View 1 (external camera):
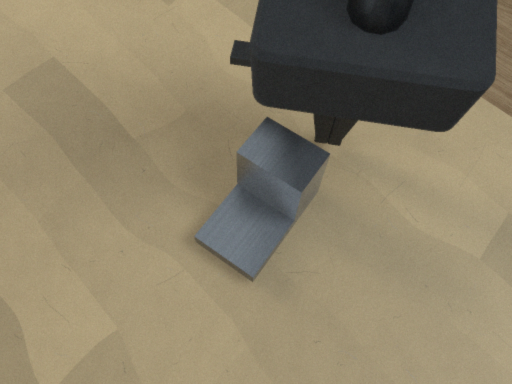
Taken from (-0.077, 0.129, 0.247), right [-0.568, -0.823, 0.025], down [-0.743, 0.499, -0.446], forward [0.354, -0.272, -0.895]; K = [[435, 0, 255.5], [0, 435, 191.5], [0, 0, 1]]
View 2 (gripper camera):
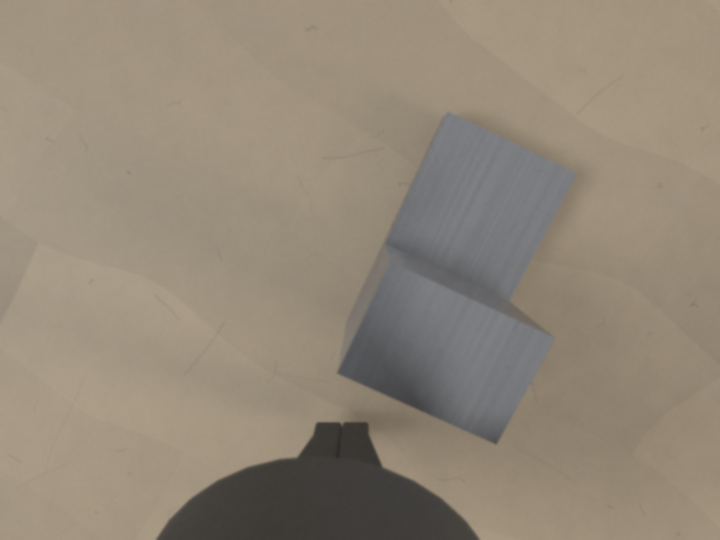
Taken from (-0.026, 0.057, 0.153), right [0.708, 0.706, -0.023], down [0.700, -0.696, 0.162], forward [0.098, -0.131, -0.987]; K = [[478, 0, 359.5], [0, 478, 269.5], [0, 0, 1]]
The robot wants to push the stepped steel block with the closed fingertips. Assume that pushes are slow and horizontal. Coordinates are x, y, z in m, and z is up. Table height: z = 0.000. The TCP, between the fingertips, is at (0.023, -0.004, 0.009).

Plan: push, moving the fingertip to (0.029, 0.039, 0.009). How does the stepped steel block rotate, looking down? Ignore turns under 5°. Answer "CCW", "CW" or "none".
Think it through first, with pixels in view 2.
The push goes from (342, 436) to (453, 359).
In view 2, it goes mostly right.
The center of mass is at (443, 297). Projected to the push's height, it's at (438, 290).
The push's line passes below the center of mass.
Pushing right, below the center of mass, turns it counterclockwise.
Answer: CCW
